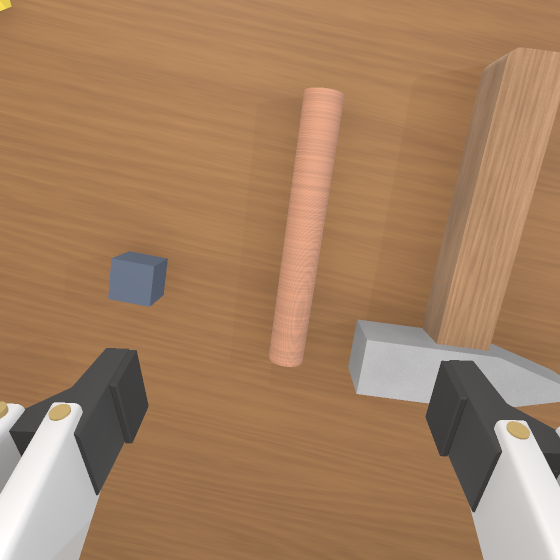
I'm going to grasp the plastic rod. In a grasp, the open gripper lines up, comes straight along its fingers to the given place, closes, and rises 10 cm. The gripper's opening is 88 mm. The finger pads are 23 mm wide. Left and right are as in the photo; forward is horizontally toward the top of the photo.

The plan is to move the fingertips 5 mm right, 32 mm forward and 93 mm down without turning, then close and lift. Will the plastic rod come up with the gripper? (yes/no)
no

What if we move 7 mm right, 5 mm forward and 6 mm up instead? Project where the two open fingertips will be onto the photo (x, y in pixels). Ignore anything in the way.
(157, 374) and (465, 385)

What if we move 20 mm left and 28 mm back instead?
(90, 455) and (360, 467)

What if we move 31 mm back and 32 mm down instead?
(180, 408) and (396, 417)

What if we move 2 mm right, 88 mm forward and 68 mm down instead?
(191, 112) and (398, 116)

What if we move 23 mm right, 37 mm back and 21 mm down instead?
(231, 440) and (462, 449)

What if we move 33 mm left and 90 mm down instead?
(147, 295) and (309, 300)

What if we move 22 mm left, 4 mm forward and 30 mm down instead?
(116, 330) and (346, 338)
